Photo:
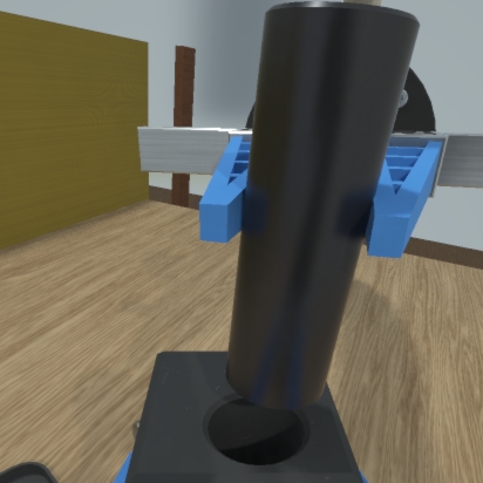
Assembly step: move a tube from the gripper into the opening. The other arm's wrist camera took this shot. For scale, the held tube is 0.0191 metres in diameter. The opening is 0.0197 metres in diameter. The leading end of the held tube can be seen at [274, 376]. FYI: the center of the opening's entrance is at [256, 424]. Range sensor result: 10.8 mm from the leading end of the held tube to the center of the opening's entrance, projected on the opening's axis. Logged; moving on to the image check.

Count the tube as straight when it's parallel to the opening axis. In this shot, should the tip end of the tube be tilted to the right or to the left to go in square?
It should be tilted to the right.
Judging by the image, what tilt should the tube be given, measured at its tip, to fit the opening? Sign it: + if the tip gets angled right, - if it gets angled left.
5°
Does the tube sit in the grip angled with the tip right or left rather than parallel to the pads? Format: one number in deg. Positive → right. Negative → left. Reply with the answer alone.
-5
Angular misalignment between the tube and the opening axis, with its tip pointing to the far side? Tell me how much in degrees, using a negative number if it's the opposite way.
1
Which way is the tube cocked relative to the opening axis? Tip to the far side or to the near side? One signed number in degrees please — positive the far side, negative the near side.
1
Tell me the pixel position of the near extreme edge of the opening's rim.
[252, 460]
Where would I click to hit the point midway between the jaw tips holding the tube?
[296, 229]
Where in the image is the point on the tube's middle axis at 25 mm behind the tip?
[297, 254]
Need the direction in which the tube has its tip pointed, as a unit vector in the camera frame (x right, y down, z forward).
[-0.08, 0.86, 0.50]
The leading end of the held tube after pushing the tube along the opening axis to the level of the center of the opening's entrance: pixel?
[271, 418]
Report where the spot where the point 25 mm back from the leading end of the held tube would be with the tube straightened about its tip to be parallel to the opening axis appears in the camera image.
[283, 252]
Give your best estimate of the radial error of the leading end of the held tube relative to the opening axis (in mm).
3.7
